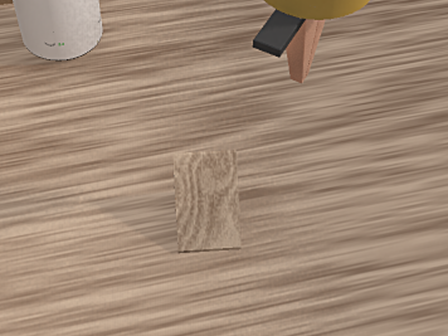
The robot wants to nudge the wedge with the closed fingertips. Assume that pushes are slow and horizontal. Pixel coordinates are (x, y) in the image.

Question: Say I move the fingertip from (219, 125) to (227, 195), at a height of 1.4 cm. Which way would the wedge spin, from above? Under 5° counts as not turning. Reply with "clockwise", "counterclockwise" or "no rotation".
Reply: clockwise
